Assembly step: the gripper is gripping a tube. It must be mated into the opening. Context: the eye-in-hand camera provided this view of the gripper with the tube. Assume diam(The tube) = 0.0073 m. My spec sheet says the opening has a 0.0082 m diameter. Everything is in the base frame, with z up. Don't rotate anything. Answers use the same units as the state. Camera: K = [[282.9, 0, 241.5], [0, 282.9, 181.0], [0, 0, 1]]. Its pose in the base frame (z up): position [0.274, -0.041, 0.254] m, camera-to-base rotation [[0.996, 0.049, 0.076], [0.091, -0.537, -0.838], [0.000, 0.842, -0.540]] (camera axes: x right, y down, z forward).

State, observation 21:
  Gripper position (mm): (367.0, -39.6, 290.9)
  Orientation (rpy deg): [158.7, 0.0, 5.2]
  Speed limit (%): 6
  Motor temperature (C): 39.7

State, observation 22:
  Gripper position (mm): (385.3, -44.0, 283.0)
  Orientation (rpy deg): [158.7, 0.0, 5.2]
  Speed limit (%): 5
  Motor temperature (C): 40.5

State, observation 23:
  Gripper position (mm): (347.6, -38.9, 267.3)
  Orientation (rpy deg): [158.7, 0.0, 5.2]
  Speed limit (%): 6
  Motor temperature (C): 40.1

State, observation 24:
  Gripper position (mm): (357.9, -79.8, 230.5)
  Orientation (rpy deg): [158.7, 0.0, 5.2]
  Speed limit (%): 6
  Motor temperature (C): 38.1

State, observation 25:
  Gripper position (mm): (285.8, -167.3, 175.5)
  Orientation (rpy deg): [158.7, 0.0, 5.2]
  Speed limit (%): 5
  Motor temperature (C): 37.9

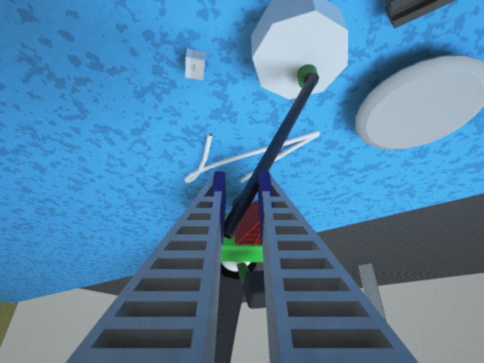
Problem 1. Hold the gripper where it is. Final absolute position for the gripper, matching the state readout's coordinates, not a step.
(285.8, -167.3, 175.5)
